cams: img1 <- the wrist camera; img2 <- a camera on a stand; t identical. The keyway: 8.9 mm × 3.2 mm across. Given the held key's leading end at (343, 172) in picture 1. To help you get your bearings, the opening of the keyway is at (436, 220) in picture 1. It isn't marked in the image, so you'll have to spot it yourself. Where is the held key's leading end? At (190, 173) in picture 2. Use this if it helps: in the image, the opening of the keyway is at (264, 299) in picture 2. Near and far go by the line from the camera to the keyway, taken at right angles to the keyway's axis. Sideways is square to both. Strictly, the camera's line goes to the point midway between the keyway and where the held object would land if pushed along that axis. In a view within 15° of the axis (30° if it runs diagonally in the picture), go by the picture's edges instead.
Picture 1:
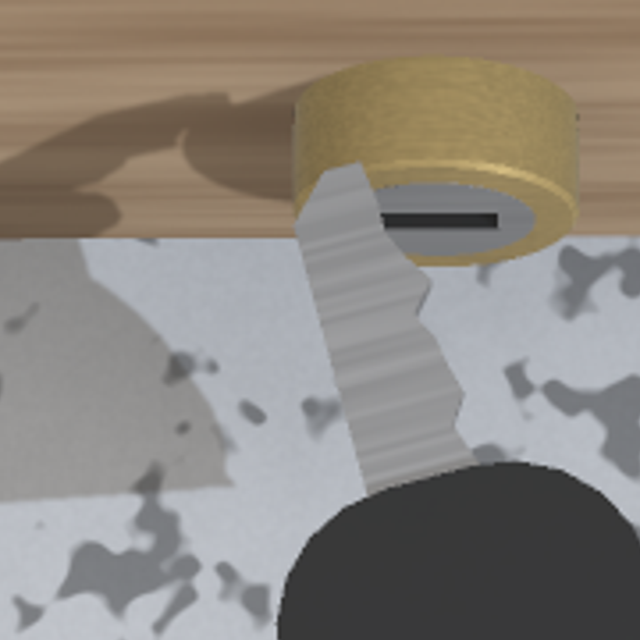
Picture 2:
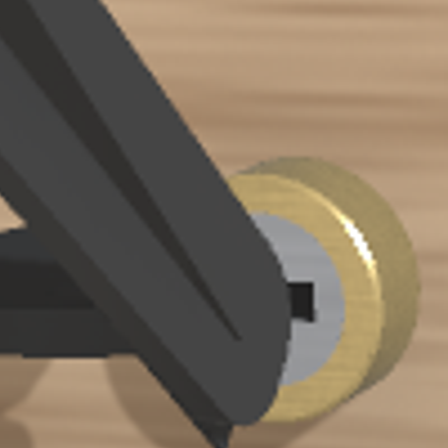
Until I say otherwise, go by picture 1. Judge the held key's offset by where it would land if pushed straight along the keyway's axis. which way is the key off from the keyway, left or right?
left
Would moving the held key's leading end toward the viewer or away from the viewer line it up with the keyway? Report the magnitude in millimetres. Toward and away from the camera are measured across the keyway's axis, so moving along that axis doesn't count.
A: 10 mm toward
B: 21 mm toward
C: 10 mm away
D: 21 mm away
C
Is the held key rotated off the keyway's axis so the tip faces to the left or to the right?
left
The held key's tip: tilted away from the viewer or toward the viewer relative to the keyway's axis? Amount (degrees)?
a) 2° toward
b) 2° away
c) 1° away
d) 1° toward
a
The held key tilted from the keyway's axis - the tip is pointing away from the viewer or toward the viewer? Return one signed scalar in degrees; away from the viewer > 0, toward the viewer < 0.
-2
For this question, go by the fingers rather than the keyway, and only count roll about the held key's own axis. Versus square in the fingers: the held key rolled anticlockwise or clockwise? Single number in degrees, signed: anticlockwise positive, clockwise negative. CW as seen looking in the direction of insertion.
-1
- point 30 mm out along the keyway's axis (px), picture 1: (434, 638)
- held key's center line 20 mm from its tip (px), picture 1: (423, 462)
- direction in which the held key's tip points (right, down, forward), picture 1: [-0.27, -0.96, 0.10]
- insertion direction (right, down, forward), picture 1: [0.00, -0.99, 0.15]
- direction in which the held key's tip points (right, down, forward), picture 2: [0.20, -0.19, 0.96]
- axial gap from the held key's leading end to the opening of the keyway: 1 mm
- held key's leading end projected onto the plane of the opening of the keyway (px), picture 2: (193, 172)
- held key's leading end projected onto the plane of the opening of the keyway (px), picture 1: (343, 165)
